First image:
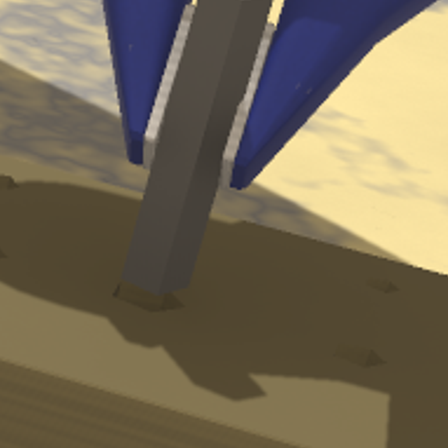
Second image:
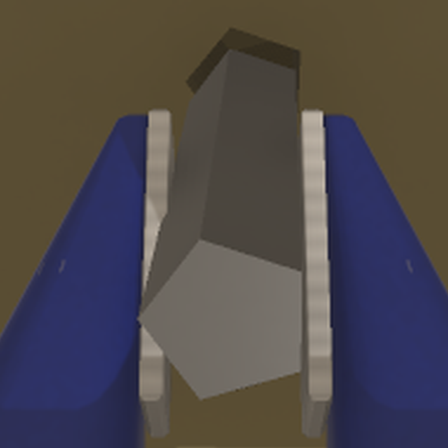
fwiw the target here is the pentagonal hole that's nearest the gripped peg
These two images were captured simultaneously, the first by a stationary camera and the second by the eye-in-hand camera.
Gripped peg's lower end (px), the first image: (153, 277)
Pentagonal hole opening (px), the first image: (147, 296)
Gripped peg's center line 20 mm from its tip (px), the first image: (189, 148)
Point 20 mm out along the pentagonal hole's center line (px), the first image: (183, 162)
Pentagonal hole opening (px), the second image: (248, 84)
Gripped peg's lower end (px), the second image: (247, 102)
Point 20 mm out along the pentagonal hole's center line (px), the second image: (247, 185)
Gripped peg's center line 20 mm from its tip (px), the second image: (240, 180)
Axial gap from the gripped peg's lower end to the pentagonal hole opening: 3 mm
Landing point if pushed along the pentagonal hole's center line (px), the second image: (247, 90)
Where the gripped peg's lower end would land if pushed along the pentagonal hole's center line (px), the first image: (148, 294)
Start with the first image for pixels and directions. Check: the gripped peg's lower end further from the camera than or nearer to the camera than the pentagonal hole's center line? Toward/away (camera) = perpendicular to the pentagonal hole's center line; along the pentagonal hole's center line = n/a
Further
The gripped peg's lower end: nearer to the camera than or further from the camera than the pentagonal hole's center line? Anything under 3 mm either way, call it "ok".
ok
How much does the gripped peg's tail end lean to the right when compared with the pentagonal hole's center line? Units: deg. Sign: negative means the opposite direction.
0.8
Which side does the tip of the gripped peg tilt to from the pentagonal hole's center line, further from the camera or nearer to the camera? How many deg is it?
Further, 6.7°
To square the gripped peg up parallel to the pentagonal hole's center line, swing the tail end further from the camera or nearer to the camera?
Further
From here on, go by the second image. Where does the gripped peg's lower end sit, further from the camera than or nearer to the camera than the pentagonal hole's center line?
Further
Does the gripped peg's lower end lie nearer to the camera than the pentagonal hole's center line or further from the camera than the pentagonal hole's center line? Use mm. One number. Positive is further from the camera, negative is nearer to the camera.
1
